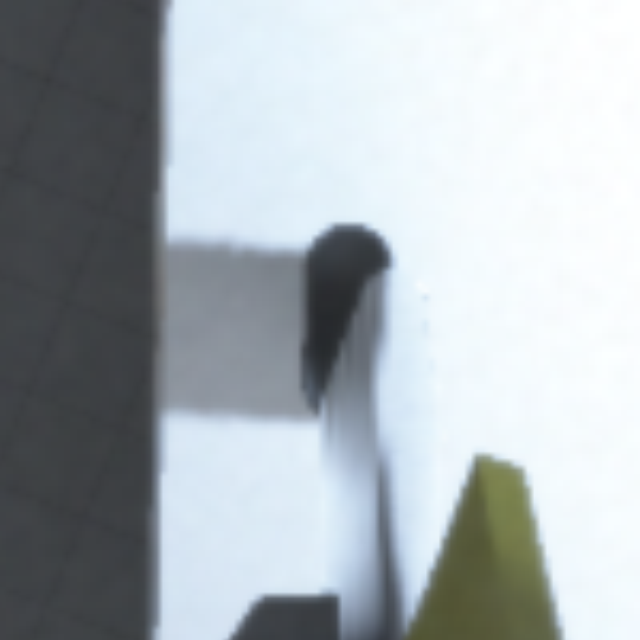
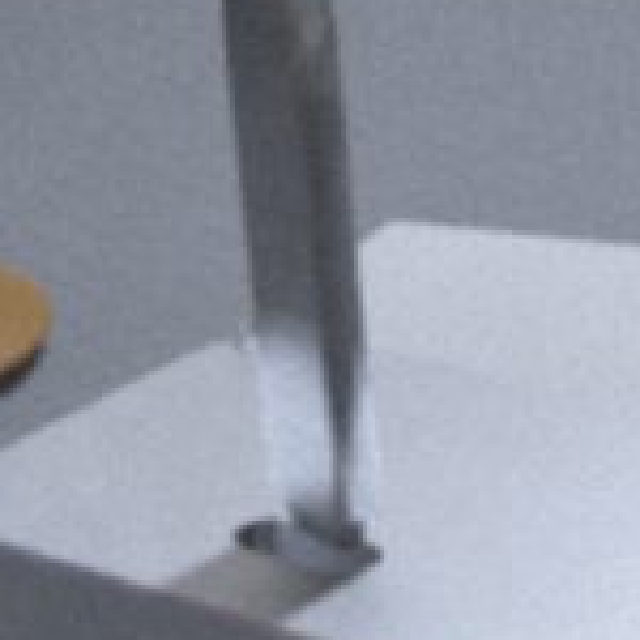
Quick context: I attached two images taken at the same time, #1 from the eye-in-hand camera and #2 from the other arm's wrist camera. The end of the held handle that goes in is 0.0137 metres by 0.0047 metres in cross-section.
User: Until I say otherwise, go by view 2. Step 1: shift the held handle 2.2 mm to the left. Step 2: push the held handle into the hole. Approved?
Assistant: Not yet. Tilt the held handle's back end 2° to the right, pivoting on its leading end. Twist it 18° anticlockwise, as seen from its back end. Then make that move, and guide it straight in.
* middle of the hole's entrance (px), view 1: (347, 324)
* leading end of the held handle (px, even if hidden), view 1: (371, 344)
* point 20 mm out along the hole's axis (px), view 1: (355, 393)
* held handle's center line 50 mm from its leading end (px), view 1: (381, 521)
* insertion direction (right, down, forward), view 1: [0.02, -0.18, 0.98]
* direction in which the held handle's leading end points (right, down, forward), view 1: [0.04, -0.15, 0.99]
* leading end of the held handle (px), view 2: (330, 535)
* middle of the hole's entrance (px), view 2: (306, 545)
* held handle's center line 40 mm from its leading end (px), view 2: (287, 102)
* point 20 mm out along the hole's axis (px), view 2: (293, 338)
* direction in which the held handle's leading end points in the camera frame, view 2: [0.09, 0.87, 0.49]
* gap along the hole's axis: 0.6 mm
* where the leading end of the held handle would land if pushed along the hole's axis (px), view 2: (330, 541)
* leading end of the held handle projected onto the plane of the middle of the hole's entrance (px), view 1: (371, 342)
